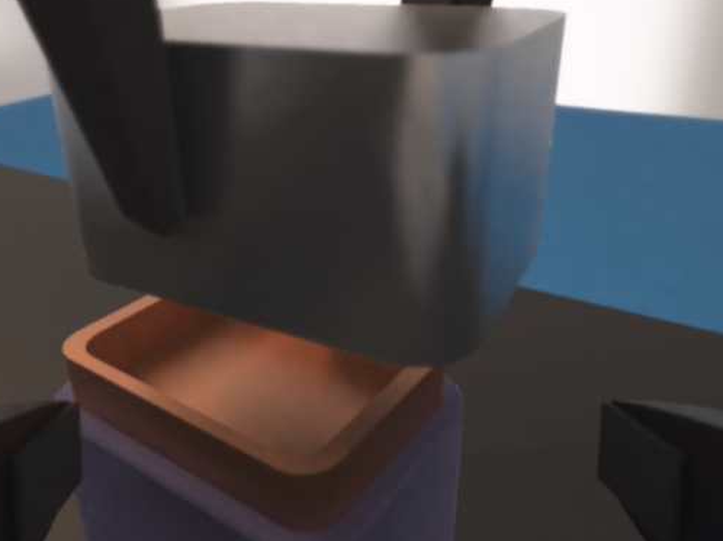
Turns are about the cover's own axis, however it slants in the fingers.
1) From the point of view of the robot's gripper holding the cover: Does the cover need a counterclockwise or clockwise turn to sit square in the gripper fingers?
clockwise
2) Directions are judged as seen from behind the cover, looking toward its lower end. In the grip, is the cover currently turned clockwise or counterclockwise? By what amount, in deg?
counterclockwise, 16.8 deg
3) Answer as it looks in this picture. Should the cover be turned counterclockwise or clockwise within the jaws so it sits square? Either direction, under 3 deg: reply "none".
clockwise
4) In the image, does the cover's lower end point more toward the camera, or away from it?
away
